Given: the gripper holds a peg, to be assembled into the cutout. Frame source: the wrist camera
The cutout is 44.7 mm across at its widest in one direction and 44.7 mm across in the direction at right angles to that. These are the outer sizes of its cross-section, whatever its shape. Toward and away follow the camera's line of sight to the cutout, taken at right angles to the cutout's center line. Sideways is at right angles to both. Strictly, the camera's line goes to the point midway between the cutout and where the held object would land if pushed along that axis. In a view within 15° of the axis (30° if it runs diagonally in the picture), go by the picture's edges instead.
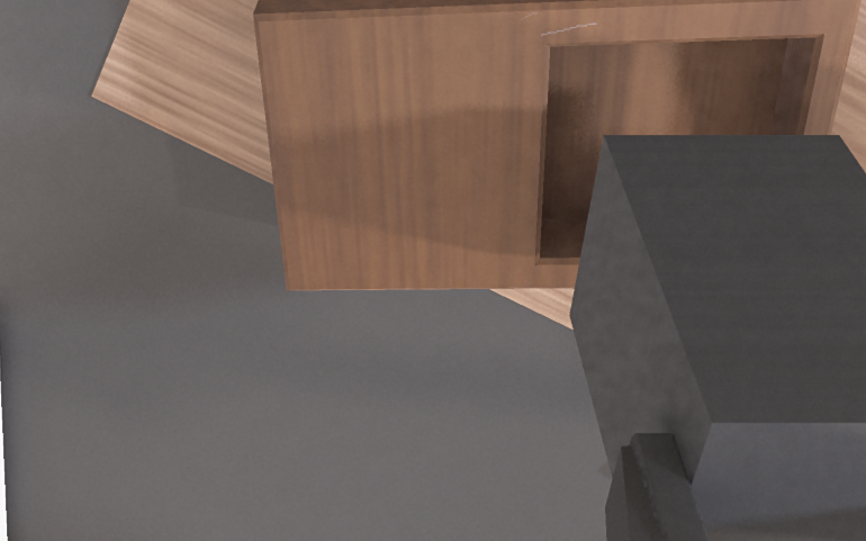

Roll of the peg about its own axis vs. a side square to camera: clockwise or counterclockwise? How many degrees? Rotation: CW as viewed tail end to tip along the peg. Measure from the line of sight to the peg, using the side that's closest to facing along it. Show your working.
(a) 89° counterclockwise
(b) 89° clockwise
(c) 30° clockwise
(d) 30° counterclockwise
Across its tip, its midline runs from [585, 230] to [805, 230]
Square to the camera, that would run from [591, 274] to [806, 184]
So it's rolled about 30° clockwise
So: c
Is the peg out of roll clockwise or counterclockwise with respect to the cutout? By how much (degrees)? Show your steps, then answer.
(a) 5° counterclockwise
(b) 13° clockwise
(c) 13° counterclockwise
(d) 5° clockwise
Across its tip, its midline runs from [585, 230] to [805, 230]
Matched to the cutout, that would run from [584, 238] to [807, 223]
So it's rolled about 5° clockwise
So: d
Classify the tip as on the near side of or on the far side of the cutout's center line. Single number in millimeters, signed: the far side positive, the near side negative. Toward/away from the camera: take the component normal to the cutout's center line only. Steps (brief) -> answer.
Tip at [695, 230], cutout at [667, 159]
Gap along the axis ≈ 13.9 mm
Pushed straight in, it lands at [682, 191]
Its miss has a component of 35.2 px to the far side
Scale that way ≈ 4.57 px/mm
Offset = 35.2 / 4.57 = 7.7 mm
So: 7.7
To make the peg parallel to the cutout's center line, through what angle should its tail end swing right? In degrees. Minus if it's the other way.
-3
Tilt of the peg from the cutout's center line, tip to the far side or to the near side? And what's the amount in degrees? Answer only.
near side, 5°
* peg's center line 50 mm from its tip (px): [785, 434]
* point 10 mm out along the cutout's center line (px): [676, 186]
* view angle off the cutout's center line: 31°
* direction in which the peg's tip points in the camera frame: [0.00, -0.65, 0.76]
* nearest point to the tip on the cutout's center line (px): [679, 197]
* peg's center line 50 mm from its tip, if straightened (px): [757, 419]
